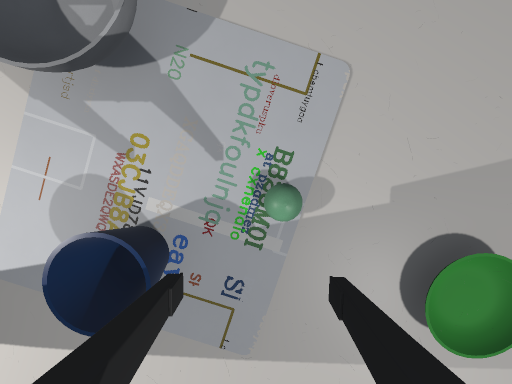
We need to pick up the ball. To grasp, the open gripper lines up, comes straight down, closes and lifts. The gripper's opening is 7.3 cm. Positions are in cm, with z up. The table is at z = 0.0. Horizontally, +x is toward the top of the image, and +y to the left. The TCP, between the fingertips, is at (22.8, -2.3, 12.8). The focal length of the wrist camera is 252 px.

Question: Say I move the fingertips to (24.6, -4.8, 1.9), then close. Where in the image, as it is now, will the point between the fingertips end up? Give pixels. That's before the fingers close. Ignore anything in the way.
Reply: (284, 212)

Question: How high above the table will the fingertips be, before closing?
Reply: 1.9 cm

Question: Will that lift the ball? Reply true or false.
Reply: true
